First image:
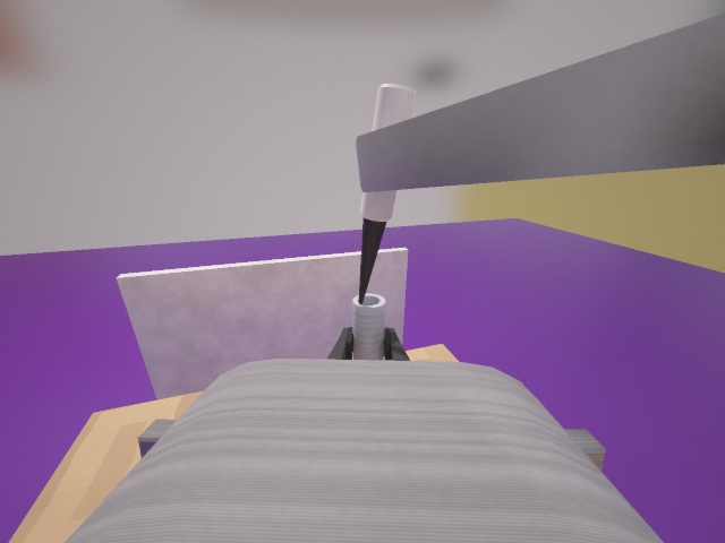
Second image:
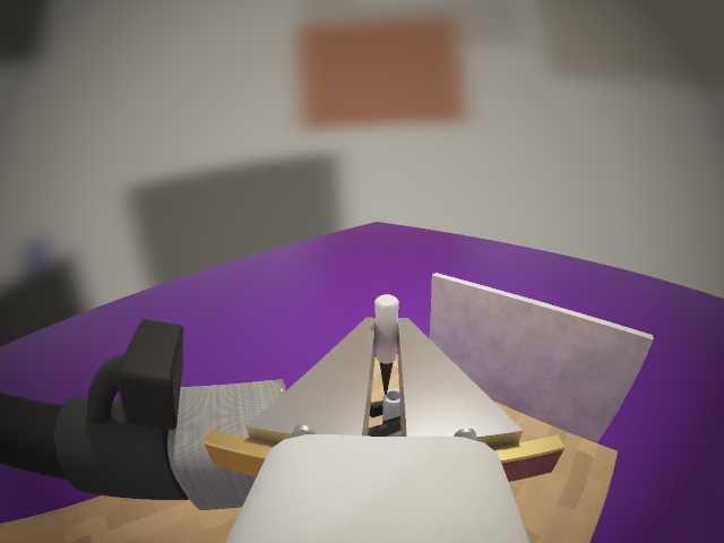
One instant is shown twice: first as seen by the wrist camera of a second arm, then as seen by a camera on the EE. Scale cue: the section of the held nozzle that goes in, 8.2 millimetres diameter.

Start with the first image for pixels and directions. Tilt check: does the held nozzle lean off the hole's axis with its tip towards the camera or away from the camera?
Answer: away

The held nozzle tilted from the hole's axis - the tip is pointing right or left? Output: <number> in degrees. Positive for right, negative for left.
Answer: -9

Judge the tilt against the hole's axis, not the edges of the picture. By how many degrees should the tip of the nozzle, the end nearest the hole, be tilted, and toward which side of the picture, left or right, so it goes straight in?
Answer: 9° to the right

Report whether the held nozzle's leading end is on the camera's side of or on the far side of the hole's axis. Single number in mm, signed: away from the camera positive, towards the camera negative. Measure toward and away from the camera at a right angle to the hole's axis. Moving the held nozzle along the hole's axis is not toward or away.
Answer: -4
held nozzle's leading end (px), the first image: (360,303)
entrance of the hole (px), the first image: (369,300)
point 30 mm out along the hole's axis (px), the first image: (370,224)
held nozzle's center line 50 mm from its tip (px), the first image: (384,166)
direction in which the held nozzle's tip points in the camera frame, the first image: [-0.15, 0.90, 0.41]
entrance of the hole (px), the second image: (393,395)
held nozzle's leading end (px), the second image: (385,393)
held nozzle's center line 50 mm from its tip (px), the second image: (386,335)
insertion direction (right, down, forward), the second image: [0.03, 0.94, 0.34]
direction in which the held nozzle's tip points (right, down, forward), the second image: [0.05, 0.87, 0.50]
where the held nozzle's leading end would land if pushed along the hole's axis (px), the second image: (385,394)
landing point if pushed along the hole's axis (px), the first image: (360,304)
